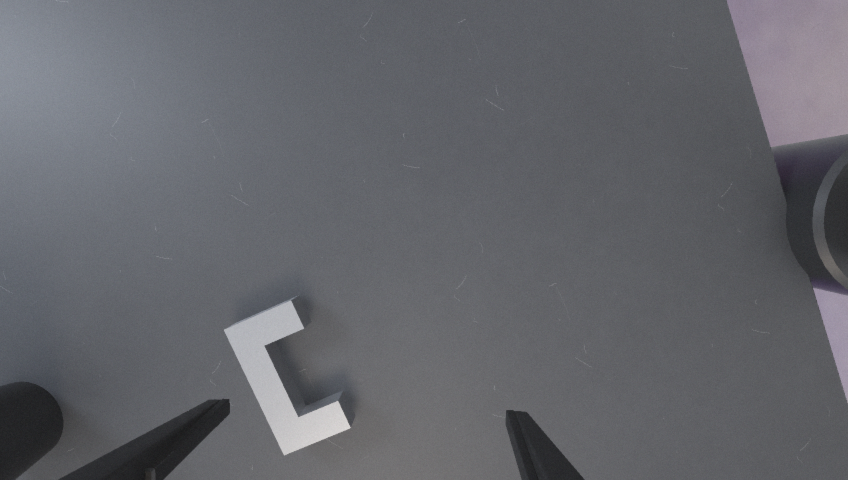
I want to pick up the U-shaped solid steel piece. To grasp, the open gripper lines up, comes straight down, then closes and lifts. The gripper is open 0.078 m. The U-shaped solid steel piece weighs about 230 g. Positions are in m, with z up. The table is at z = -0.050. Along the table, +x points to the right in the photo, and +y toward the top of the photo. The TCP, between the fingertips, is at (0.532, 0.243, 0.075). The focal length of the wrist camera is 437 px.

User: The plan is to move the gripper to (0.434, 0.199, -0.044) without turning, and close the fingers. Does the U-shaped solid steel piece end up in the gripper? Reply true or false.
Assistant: true
